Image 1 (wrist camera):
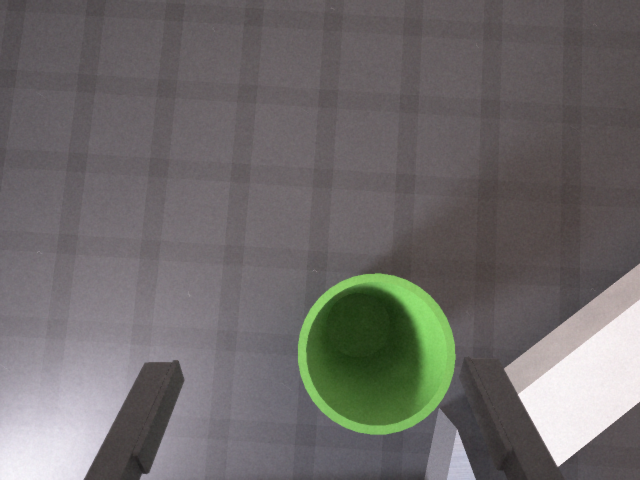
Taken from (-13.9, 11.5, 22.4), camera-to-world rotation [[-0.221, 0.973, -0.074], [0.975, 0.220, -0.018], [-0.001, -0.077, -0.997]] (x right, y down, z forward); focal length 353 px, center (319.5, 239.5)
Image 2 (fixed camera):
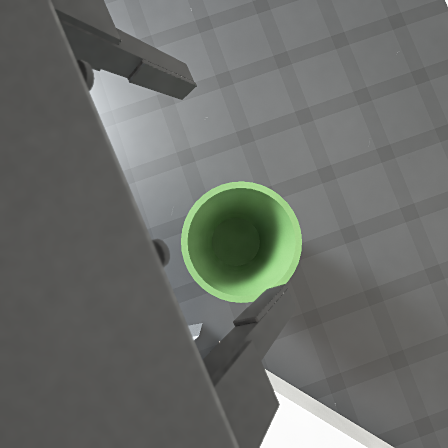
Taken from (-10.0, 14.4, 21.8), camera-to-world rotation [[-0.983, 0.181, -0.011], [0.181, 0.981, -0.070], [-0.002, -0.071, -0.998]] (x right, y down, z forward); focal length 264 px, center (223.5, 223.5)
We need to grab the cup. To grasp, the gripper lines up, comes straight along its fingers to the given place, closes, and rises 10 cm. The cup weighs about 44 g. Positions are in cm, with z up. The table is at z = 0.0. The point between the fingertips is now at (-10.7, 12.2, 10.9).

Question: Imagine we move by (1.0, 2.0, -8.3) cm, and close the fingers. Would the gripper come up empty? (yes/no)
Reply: no

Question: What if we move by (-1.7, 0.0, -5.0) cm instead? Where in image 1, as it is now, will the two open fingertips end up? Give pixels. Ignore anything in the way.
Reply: (233, 301) and (425, 299)

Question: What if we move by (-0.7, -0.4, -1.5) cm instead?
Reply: (192, 337) and (438, 335)
